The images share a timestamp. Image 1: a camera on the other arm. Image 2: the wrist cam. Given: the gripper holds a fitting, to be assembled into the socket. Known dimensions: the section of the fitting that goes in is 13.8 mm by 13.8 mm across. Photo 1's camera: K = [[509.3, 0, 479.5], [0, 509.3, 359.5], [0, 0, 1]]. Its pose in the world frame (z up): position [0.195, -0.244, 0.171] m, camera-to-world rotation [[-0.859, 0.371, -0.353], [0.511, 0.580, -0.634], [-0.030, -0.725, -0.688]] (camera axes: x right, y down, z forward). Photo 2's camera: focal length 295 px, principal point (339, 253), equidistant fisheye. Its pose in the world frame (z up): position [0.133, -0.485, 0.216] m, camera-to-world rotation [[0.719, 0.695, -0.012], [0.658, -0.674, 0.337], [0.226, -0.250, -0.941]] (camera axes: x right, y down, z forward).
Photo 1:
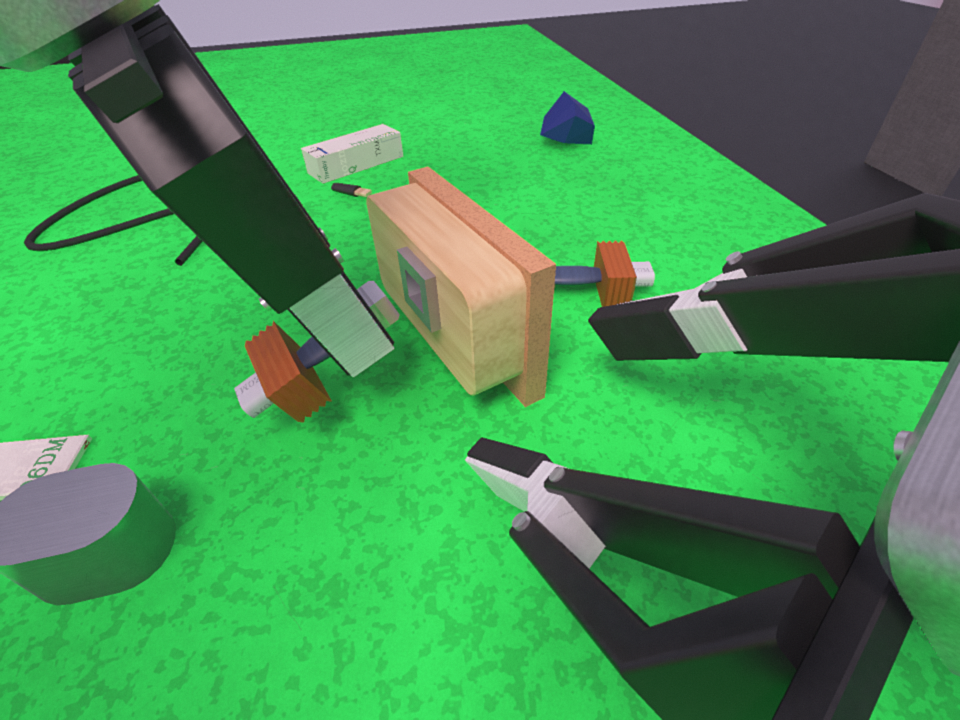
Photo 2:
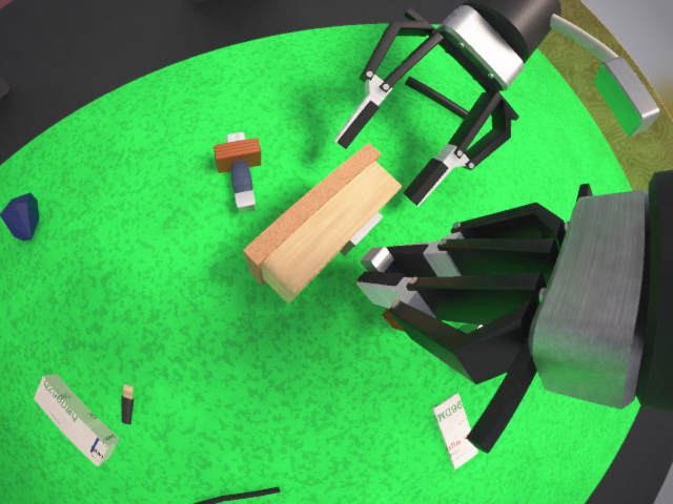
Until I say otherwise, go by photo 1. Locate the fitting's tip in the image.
(386, 297)
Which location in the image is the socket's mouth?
(414, 291)
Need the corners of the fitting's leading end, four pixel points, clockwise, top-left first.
(373, 280), (385, 295), (399, 314), (387, 300)
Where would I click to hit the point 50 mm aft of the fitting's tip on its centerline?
(285, 372)
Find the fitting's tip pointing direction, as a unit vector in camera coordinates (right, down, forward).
[0.79, -0.61, 0.10]
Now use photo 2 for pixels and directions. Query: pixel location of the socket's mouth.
(363, 237)
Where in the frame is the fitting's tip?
(371, 253)
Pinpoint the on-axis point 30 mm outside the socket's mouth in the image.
(397, 270)
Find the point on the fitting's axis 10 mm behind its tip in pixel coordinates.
(380, 265)
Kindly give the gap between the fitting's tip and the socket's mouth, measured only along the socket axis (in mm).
10.9 mm
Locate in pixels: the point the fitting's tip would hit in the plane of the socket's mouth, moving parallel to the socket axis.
(359, 241)
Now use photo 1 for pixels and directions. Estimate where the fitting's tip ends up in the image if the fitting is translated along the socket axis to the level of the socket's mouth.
(410, 289)
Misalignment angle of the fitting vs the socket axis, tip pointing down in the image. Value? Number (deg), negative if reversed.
-16.7
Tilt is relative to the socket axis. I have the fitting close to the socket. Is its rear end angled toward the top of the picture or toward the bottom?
Bottom
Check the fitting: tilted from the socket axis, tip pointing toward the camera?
yes
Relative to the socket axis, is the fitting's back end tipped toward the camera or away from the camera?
away
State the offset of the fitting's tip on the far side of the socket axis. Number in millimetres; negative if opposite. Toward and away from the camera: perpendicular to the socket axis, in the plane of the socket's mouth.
3.4
